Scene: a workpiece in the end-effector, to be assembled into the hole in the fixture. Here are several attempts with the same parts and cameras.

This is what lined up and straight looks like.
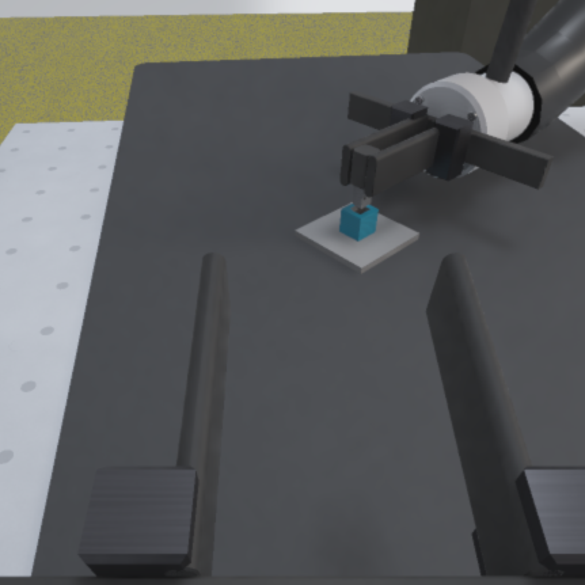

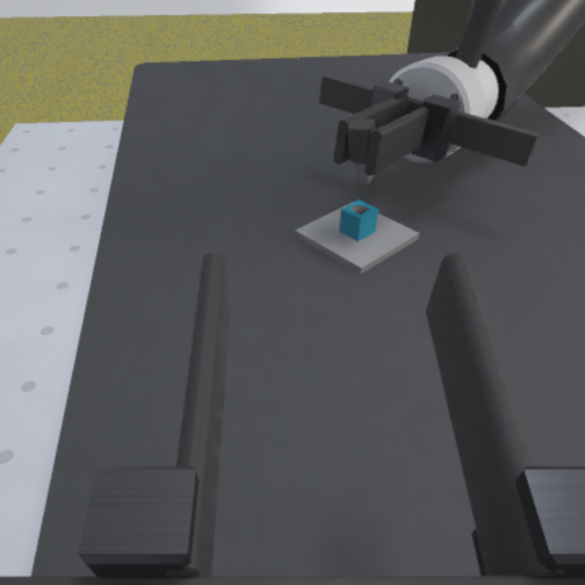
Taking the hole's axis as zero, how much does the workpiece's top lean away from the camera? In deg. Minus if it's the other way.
-7
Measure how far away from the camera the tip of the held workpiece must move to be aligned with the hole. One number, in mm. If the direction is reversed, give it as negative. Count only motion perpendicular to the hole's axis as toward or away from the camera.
1.1
